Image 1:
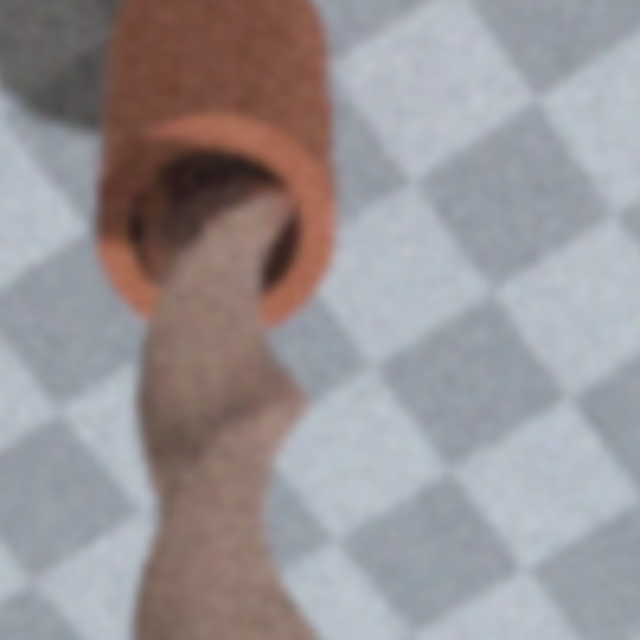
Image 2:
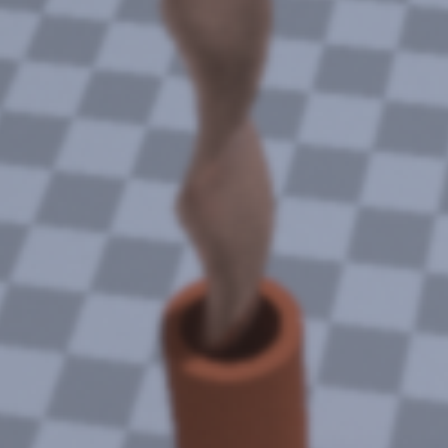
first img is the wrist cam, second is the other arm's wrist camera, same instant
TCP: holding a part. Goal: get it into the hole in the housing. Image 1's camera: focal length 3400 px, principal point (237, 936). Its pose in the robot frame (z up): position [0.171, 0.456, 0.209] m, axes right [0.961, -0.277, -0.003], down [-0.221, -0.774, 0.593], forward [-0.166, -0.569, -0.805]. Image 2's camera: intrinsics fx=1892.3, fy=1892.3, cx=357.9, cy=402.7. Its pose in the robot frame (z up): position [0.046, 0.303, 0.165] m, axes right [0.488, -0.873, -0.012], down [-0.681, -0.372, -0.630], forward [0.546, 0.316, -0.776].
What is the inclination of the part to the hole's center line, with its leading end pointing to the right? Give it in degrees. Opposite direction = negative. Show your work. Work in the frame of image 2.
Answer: Leading end at (228, 318)
30 mm back along its center line: (219, 89)
If it were straight, that would be at (206, 85)
The difference has a component of 12.6 px to the right
At about 11.74 px/mm, that's 12.6 / 11.74 = 1.1 mm
Its rear end leans asin(1.1 / 30) = 2° that way, so its leading end points to the left
Final answer: -2
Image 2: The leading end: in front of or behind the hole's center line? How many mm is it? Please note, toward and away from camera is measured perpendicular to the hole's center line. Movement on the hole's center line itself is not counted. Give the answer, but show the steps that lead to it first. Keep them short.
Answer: Image 2: leading end at (228, 318), hole at (231, 324)
Image 1: leading end at (219, 222), hole at (215, 230)
Let g be the gap along the axis, d the offset away from image 2's camera, and s the offset to the right in image 2
s ≈ -0.2 mm
In image 2 it looks 0.6 mm out along the axis: 0.66 g + 0.75 d = 0.6
In image 1 it looks -0.4 mm out along the axis: 0.42 g - 0.73 d + 0.55 s = -0.4
Solving: g = 0.3 mm, d = 0.6 mm
Final answer: Behind, 0.6 mm
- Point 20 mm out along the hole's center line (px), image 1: (212, 389)
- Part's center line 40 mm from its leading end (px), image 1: (226, 599)
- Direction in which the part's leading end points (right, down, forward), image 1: [-0.01, -0.62, 0.78]
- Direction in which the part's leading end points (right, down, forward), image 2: [-0.03, 0.62, 0.79]
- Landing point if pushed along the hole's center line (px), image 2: (229, 320)
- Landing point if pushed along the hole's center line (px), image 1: (219, 220)
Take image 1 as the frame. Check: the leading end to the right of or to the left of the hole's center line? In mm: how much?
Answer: Right, 0.2 mm
